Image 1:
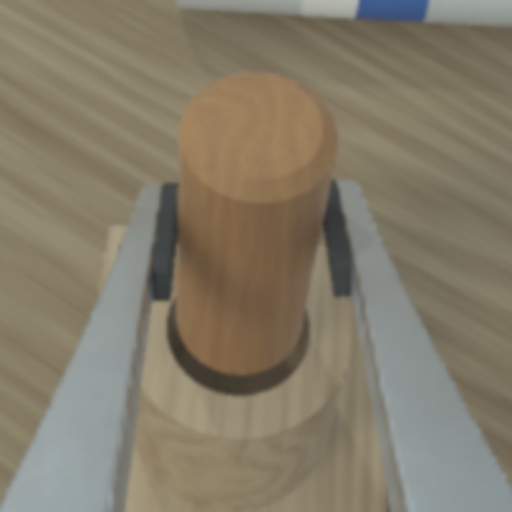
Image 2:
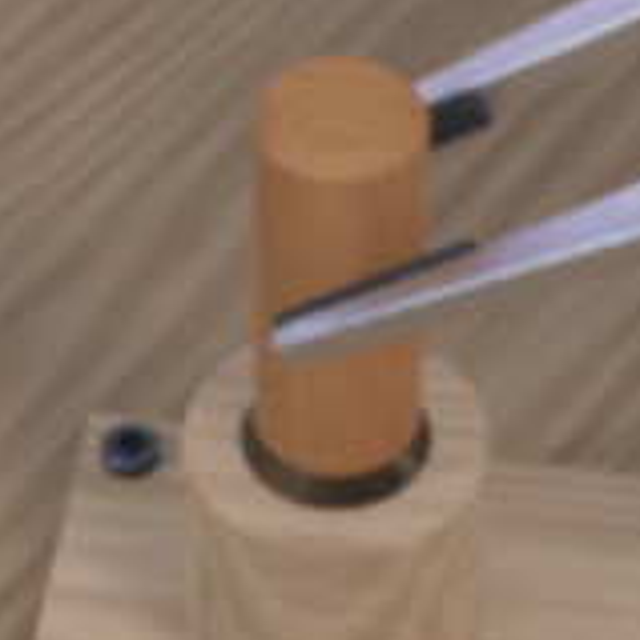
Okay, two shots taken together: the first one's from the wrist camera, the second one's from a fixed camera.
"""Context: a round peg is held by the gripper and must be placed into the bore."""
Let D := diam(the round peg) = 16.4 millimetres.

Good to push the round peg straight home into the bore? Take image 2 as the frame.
Yes. It's lined up and straight, so push it straight in.
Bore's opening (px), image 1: (238, 327)
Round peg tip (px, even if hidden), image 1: (239, 320)
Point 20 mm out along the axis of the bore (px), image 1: (245, 251)
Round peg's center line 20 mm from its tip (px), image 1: (247, 243)
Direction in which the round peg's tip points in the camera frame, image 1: [-0.05, 0.61, 0.79]
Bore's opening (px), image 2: (335, 436)
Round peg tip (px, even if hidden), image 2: (336, 423)
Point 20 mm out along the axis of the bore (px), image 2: (336, 298)
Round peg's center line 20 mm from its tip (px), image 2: (338, 283)
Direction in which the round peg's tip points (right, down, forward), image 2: [0.01, 0.76, 0.65]
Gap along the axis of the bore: 2 mm
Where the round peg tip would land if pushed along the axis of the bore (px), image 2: (336, 436)
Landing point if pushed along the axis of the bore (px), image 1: (238, 327)
